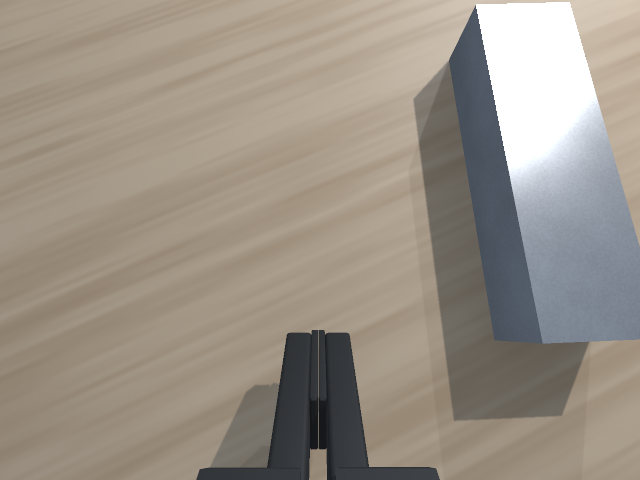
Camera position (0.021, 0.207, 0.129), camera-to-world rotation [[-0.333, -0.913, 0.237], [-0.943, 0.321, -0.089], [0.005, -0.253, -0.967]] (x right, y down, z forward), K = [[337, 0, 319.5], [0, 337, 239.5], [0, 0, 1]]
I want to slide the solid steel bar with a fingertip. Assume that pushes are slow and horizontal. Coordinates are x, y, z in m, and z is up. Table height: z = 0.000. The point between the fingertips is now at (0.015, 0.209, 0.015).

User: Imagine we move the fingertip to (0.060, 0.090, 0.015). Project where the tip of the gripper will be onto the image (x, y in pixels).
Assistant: (570, 125)

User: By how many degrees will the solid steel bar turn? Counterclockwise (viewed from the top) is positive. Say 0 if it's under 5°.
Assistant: 0

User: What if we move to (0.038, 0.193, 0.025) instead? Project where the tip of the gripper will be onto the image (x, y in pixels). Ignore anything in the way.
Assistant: (343, 261)
